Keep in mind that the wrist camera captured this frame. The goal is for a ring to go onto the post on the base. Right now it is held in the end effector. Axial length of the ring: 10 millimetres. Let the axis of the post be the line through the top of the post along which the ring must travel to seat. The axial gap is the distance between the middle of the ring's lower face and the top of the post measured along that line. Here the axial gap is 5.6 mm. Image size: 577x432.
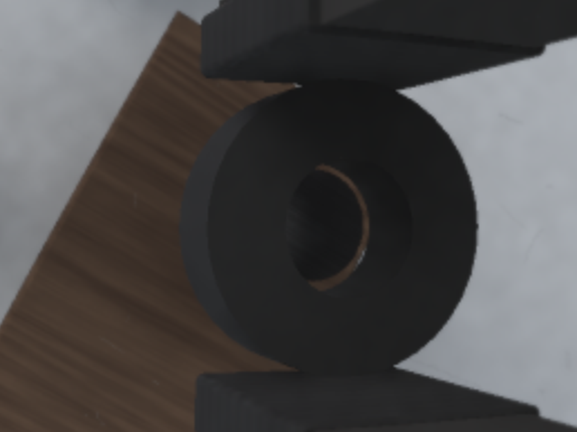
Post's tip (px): (313,225)
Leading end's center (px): (311,227)
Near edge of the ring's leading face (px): (178,224)
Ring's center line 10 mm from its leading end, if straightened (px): (350,228)
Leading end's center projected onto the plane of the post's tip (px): (292,227)

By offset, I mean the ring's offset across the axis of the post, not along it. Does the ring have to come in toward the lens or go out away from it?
out

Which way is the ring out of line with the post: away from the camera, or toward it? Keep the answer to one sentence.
It is out of line toward the camera.

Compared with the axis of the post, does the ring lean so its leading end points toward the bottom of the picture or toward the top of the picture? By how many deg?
0°

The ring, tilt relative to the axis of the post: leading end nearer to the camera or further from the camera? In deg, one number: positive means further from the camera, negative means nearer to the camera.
0

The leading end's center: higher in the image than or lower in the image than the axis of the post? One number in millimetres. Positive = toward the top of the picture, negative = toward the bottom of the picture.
0

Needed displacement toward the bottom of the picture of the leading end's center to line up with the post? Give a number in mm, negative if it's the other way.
0
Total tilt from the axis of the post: 0°
